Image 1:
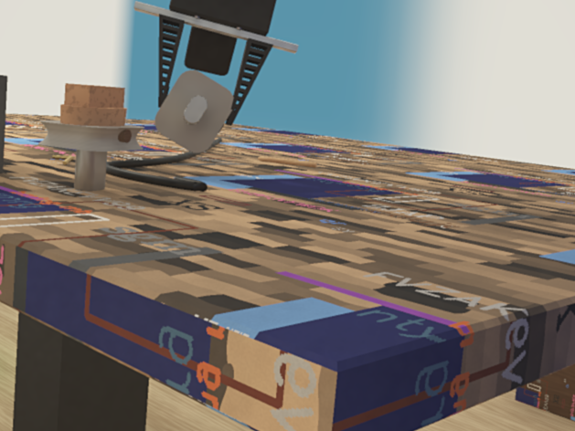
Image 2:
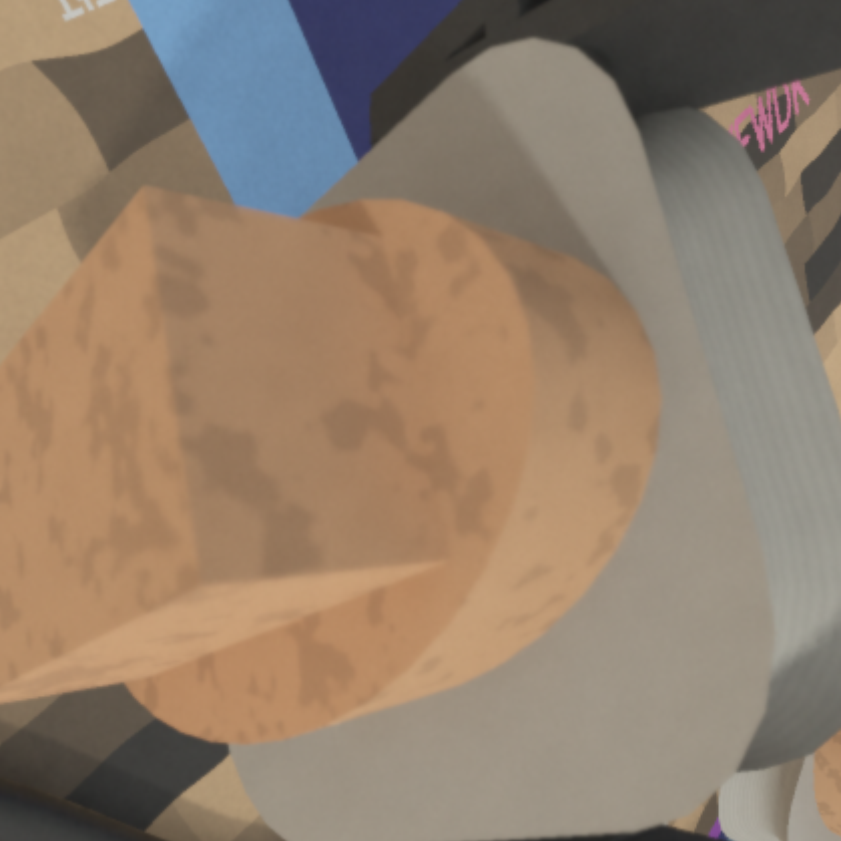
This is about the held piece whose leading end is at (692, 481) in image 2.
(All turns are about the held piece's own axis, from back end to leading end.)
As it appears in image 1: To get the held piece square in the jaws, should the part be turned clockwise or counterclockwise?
Counterclockwise

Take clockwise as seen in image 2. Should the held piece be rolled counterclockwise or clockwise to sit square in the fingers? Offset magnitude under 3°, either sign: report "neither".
Clockwise
